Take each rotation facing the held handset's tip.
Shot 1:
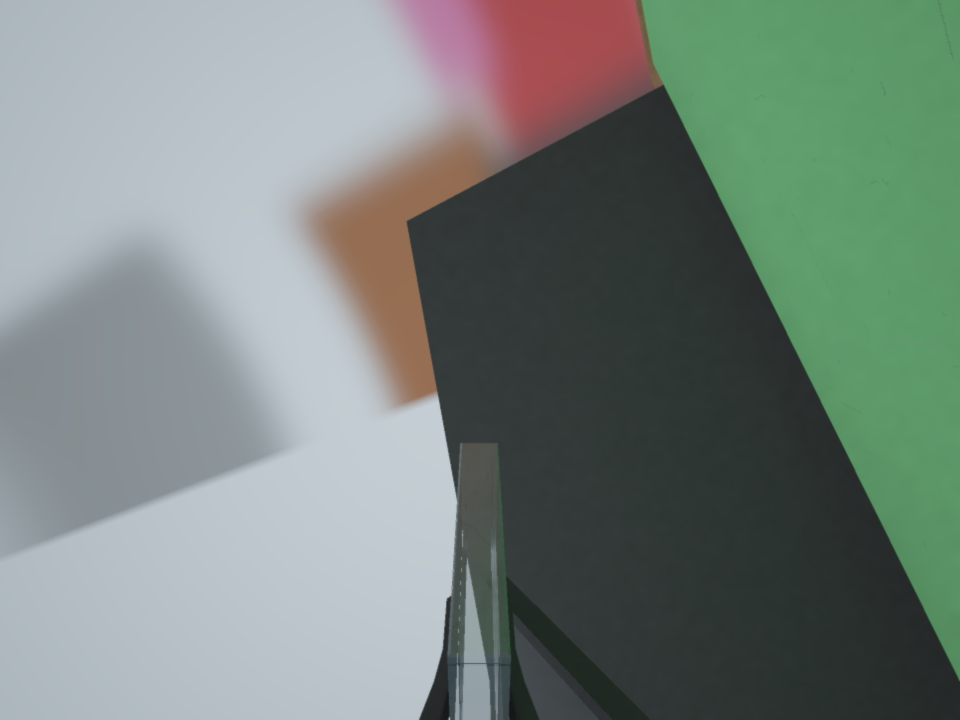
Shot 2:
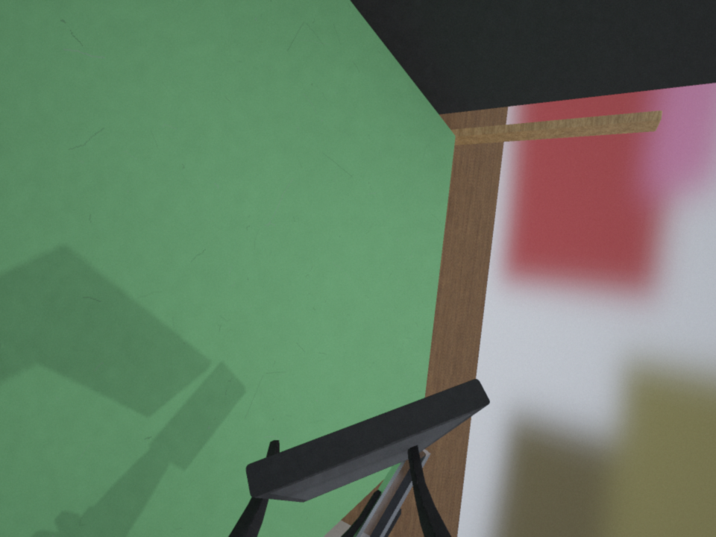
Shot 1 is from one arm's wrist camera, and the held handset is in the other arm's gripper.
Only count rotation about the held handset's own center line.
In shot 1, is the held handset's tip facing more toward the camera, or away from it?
Toward
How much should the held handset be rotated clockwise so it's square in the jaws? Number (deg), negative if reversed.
-21
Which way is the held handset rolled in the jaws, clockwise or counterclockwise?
Clockwise
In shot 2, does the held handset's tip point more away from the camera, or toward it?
Away
